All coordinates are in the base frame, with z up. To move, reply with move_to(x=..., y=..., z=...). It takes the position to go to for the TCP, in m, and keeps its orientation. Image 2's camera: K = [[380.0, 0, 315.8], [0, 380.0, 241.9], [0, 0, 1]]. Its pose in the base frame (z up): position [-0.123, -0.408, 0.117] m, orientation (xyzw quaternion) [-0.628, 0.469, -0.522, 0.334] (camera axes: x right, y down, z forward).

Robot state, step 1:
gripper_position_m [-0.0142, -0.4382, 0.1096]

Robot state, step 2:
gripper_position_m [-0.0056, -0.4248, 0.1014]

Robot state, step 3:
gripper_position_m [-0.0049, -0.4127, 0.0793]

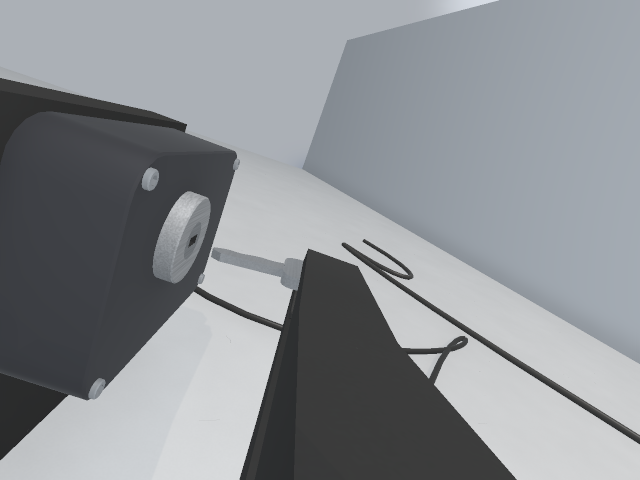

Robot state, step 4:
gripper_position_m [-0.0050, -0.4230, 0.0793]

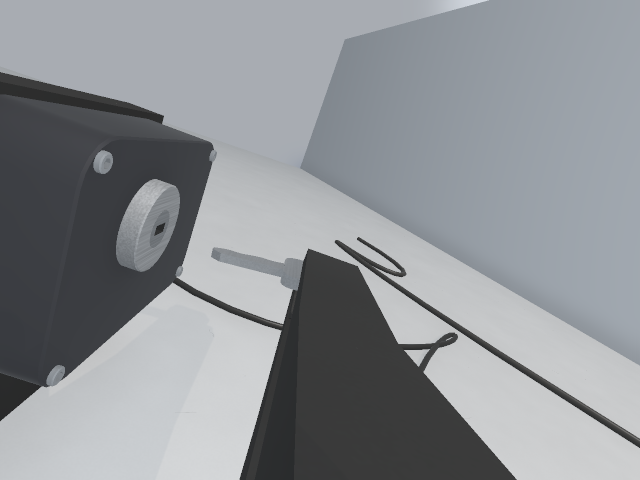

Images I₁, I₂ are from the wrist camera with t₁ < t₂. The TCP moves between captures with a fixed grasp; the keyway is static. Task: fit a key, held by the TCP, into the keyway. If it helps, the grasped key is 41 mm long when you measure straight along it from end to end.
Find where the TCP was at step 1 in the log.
[-0.0142, -0.4382, 0.1096]

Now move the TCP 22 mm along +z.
move_to(x=-0.0050, y=-0.4230, z=0.1013)
